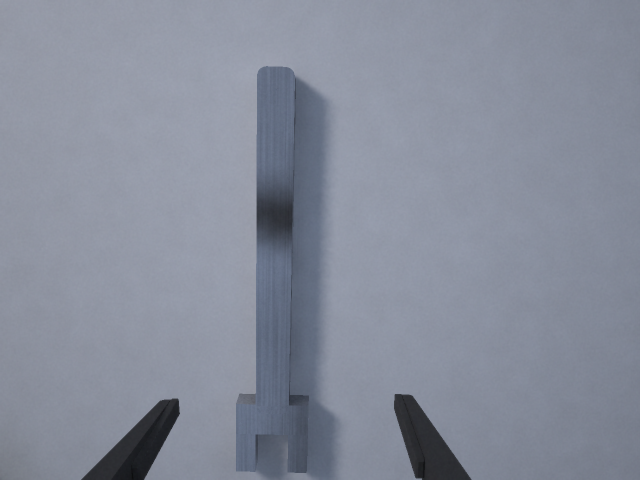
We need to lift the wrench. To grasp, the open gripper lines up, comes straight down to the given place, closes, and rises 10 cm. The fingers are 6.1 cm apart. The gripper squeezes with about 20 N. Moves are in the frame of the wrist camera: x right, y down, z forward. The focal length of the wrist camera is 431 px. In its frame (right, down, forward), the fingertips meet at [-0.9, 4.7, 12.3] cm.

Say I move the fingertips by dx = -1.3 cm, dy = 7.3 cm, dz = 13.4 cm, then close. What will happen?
It swings in the fingers, since they grip too far from its center of mass.

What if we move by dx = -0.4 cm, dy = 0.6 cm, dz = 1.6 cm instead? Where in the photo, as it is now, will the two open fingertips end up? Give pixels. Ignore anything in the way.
[183, 403] and [372, 399]

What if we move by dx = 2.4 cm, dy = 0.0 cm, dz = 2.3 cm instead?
[272, 379] and [453, 376]
